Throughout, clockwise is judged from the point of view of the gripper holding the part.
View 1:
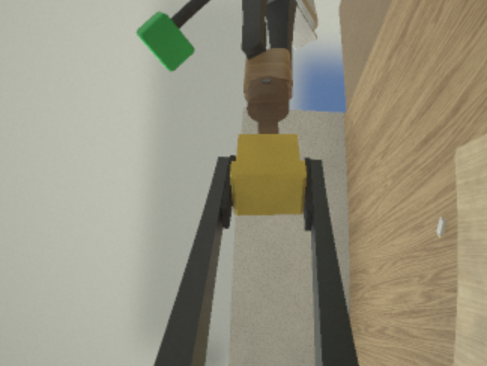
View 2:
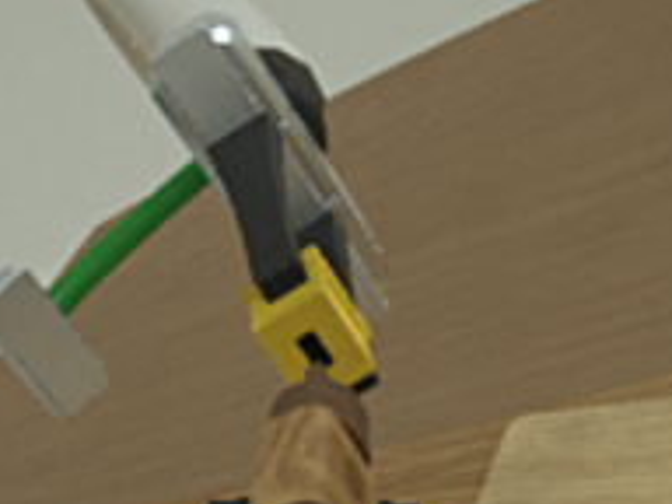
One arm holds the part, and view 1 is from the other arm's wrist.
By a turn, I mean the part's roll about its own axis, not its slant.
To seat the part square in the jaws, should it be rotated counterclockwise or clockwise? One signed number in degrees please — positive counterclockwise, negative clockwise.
-27
